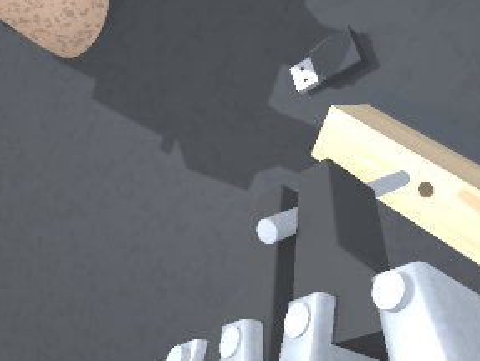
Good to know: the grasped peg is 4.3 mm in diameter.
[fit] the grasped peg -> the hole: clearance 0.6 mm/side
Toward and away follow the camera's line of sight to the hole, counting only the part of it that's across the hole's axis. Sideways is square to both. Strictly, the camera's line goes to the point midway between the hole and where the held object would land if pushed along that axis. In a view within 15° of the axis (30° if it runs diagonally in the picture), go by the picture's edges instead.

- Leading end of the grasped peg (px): (402,178)
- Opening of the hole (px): (426,189)
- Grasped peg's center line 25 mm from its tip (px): (361,194)
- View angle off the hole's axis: 21.8°
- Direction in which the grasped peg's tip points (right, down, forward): [0.53, -0.10, 0.84]
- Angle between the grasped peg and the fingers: 51.8°
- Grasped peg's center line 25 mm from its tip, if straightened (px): (361,194)

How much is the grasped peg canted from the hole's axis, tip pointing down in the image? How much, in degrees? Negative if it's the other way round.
0.0

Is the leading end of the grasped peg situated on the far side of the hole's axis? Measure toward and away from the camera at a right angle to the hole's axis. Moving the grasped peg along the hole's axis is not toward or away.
No

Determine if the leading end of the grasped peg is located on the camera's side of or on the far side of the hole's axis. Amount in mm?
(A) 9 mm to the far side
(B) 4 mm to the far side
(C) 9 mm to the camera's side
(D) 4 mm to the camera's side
D
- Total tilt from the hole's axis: 0.0°
